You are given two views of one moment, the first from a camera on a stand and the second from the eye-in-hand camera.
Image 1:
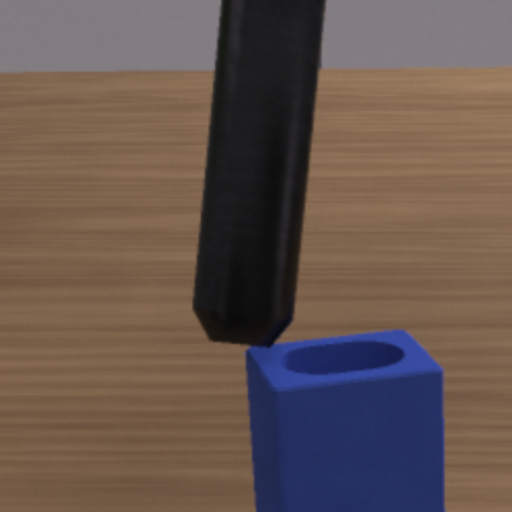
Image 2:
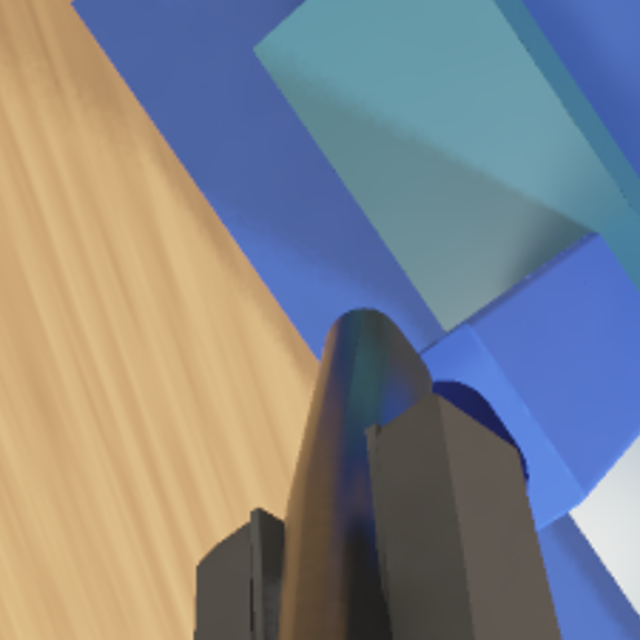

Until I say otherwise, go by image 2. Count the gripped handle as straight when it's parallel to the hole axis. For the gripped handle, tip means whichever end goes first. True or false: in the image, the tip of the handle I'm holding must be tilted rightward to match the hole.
True
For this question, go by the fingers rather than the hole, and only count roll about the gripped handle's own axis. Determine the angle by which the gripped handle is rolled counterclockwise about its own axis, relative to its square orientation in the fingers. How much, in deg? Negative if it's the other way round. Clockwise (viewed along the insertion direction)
-4
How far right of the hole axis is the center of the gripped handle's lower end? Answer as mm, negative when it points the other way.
-8.6
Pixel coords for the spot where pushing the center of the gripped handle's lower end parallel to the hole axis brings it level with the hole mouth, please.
[392, 347]
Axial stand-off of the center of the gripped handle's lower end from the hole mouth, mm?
3.5 mm
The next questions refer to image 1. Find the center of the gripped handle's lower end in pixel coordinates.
[240, 344]
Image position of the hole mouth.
[342, 357]
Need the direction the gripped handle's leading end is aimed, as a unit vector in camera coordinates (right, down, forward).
[-0.11, 0.99, 0.12]
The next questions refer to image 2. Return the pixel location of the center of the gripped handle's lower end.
[380, 355]
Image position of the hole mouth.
[463, 452]
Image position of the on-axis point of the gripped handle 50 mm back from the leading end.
[359, 527]
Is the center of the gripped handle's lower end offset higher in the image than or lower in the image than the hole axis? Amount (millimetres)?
higher, 11.0 mm
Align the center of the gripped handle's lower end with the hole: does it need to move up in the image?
no
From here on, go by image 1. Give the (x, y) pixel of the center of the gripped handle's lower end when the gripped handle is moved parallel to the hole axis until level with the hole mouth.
[241, 369]
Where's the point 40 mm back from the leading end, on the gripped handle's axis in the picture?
[270, 37]
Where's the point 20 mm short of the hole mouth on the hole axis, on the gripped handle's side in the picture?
[336, 212]
